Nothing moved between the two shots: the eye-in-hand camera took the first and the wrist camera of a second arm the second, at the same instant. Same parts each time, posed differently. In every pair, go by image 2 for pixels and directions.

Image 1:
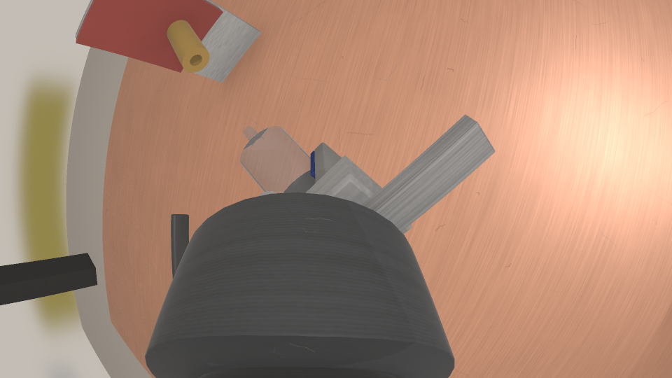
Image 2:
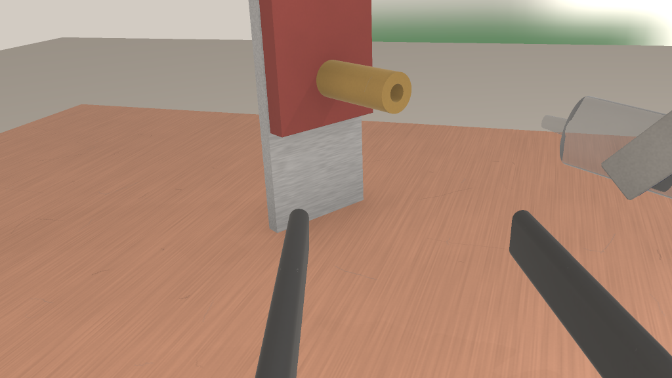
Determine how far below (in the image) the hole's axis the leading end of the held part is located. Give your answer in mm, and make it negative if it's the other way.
-1

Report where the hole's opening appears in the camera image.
[396, 93]

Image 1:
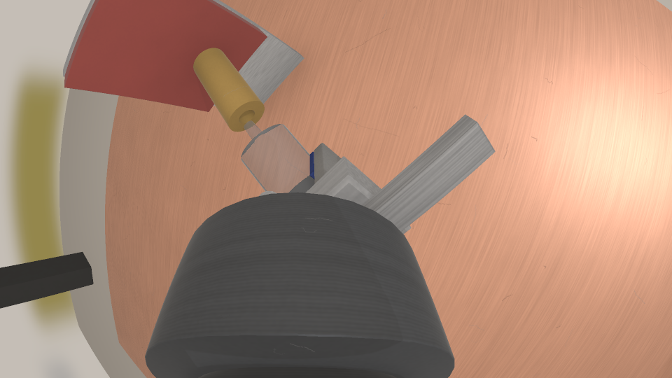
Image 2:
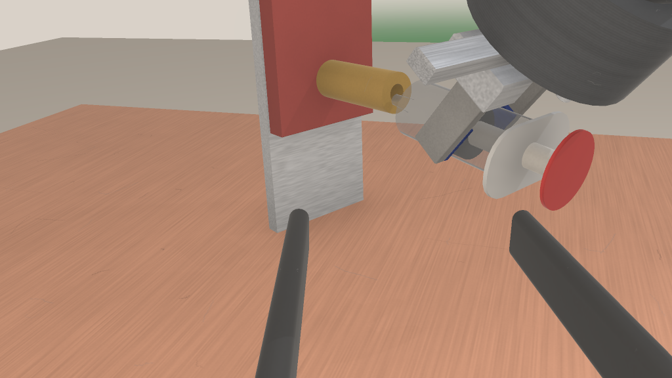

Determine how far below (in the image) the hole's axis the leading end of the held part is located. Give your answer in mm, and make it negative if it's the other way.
+3

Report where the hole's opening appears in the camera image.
[396, 93]

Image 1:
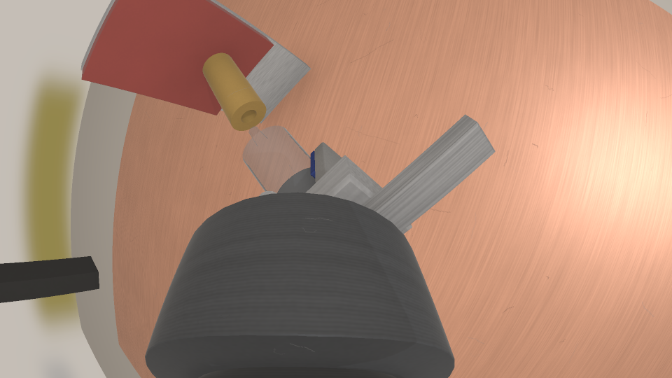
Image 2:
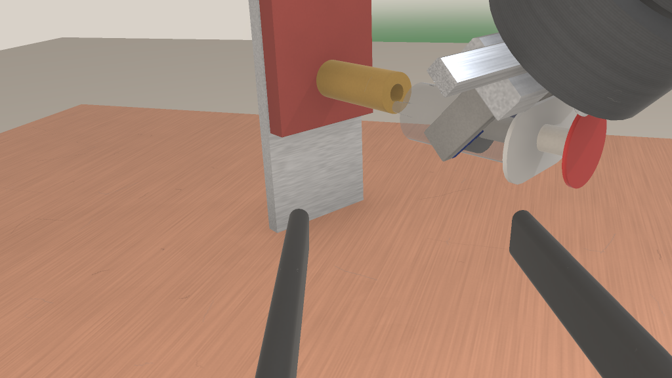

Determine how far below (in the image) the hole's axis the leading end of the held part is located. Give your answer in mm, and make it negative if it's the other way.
+6

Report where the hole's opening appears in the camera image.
[396, 93]

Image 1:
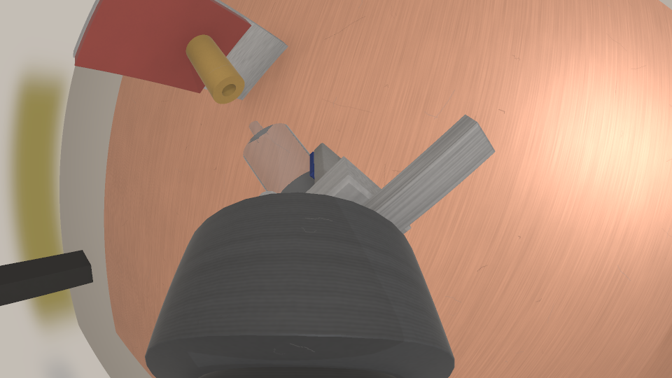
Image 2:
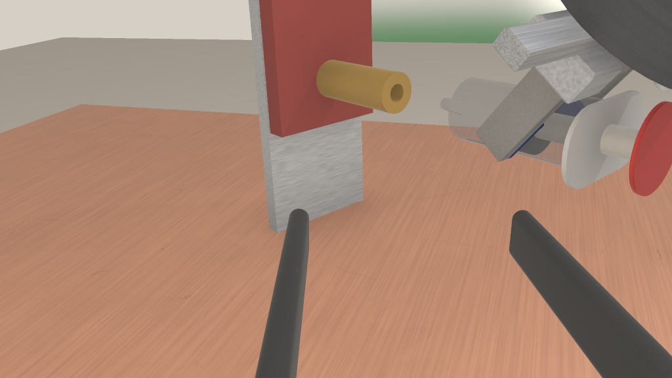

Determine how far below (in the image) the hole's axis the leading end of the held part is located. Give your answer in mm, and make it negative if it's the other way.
0

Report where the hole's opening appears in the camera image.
[396, 93]

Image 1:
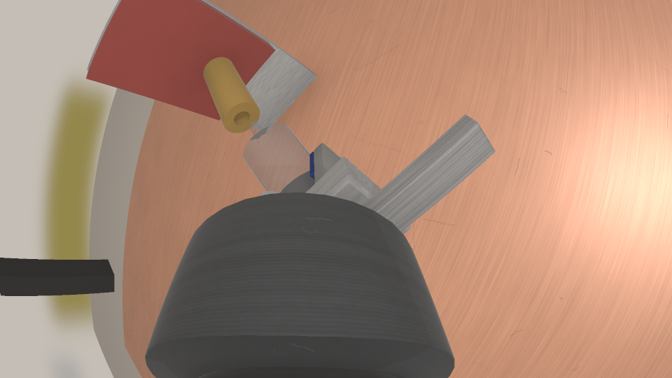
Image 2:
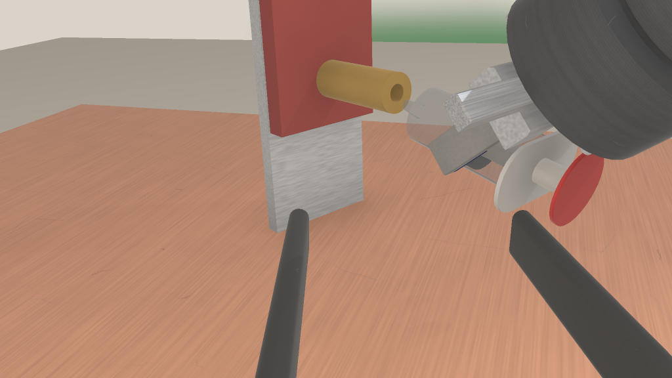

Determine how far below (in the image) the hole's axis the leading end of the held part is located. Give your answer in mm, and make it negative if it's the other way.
+4

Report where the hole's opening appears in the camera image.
[396, 93]

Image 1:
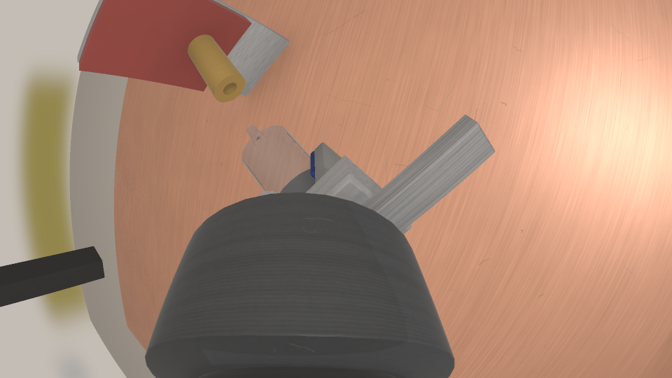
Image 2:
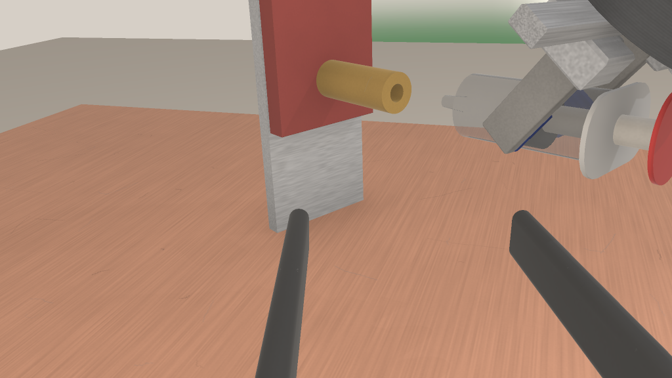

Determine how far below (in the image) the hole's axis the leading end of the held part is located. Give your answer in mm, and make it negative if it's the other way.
-1

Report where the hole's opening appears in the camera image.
[396, 93]
